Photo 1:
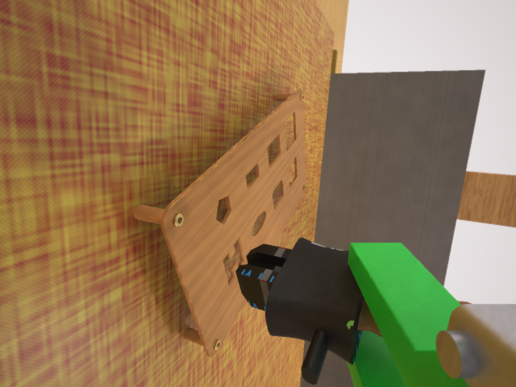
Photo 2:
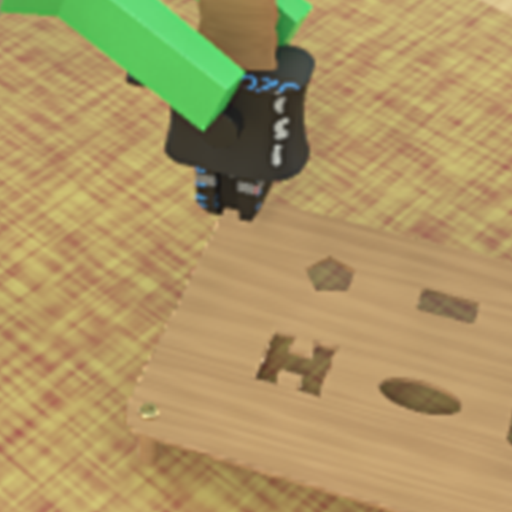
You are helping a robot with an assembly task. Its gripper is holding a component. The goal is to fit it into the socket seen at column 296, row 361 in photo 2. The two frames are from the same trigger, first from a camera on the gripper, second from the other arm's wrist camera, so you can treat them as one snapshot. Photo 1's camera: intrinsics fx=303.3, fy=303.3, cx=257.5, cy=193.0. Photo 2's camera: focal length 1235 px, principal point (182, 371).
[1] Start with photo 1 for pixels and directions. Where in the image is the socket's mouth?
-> (234, 261)
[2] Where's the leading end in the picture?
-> (246, 271)
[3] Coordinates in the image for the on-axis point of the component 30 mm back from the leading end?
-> (336, 295)
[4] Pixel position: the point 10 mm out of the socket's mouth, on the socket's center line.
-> (254, 266)
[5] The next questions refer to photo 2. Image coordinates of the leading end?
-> (236, 204)
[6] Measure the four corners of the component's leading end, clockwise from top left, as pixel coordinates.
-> (223, 187), (264, 196), (250, 222), (208, 213)
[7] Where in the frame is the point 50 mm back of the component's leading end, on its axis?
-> (237, 5)
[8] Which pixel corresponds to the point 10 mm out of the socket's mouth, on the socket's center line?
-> (299, 332)
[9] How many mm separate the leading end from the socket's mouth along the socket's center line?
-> 20 mm
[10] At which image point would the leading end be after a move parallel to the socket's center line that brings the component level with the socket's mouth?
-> (233, 266)
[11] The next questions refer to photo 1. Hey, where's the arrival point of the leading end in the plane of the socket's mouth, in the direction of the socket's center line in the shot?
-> (195, 258)
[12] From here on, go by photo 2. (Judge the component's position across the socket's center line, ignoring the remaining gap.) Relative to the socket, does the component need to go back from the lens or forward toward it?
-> Forward toward the lens, 28 mm.
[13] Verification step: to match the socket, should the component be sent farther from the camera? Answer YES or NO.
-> NO
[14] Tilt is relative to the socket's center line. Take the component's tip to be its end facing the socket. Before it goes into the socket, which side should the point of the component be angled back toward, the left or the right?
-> It should be angled back toward the left.
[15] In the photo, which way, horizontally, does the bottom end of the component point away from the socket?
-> Right
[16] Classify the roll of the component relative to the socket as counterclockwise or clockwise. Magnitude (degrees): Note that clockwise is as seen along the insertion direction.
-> 0 degrees
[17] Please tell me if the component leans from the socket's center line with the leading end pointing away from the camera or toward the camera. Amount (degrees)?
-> toward, 4 degrees
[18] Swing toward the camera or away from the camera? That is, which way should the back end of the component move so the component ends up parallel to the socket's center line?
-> toward
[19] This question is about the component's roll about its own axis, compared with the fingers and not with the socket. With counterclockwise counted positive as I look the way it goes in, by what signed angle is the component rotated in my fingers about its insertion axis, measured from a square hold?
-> 14°
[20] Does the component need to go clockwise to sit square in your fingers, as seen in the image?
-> Yes
